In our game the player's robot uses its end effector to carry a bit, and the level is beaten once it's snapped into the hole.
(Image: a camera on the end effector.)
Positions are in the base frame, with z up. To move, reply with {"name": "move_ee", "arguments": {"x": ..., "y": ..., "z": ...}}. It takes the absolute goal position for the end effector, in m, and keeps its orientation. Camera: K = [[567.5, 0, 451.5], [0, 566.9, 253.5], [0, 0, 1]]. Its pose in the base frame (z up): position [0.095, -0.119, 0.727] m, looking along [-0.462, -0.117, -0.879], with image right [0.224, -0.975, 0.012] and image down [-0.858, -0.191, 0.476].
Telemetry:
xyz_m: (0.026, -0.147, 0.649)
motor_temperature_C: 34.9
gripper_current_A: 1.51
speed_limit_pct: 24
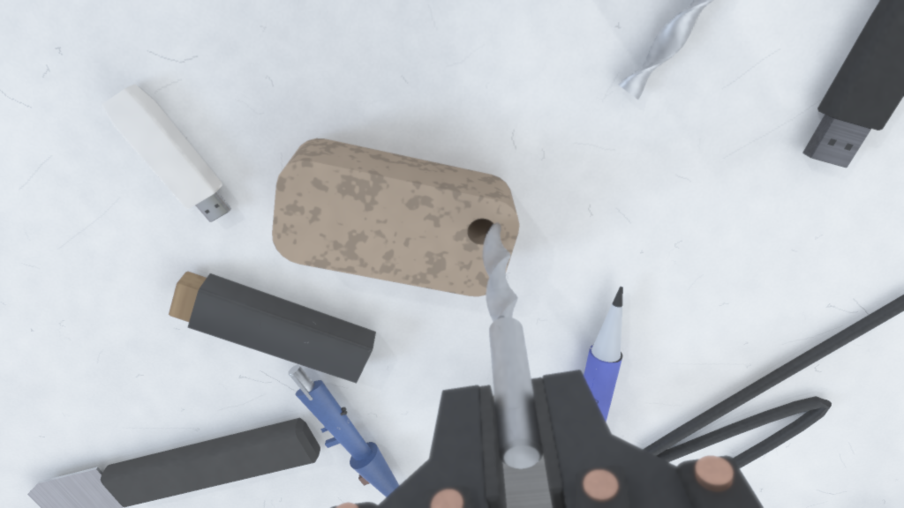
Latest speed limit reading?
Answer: 24%
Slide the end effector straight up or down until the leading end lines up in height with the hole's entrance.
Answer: {"name": "move_ee", "arguments": {"x": 0.026, "y": -0.147, "z": 0.649}}
